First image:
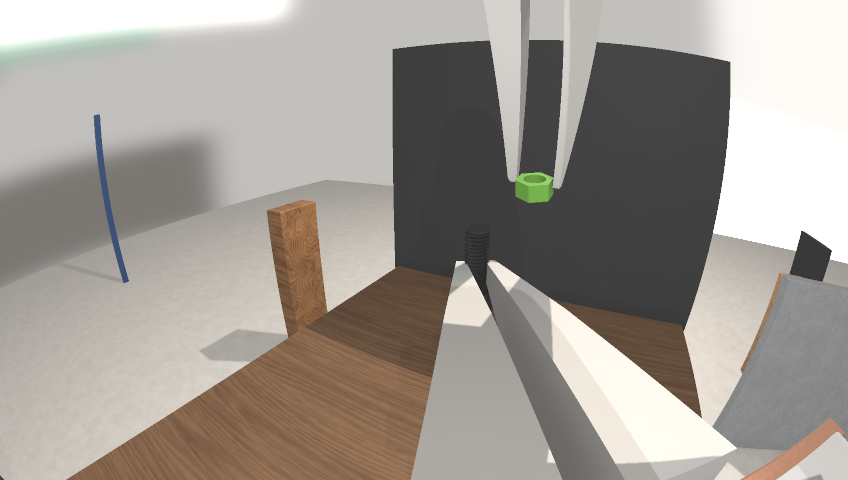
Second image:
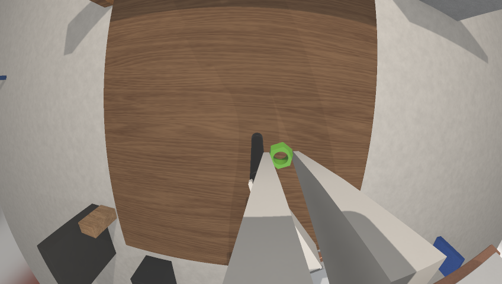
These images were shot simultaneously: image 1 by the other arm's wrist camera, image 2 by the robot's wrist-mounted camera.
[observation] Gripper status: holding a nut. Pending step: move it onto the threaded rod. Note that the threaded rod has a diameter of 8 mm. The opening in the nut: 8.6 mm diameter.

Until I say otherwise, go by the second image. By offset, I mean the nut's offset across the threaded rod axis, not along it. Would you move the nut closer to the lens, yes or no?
No
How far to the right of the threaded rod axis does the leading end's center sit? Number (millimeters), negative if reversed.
+16.8
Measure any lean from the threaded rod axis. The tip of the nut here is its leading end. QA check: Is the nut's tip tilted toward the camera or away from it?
The tip is tilted 4° toward the camera.
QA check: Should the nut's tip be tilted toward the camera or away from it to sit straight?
The tip should be tilted 4° away from the camera.
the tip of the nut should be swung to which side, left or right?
left
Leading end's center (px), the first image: (534, 195)
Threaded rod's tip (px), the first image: (477, 227)
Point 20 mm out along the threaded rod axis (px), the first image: (479, 164)
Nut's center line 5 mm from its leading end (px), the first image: (534, 183)
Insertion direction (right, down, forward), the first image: [0.04, 0.88, 0.47]
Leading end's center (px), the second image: (280, 152)
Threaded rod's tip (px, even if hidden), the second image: (258, 196)
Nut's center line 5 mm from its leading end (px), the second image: (280, 156)
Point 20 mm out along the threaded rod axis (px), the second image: (258, 215)
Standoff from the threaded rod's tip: 0.8 mm
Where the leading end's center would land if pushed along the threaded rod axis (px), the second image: (280, 152)
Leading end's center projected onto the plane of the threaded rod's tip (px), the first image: (534, 197)
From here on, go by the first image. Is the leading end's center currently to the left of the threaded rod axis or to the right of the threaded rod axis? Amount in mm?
18.6 mm right
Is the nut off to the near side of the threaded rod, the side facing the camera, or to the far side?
far
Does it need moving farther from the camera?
No.
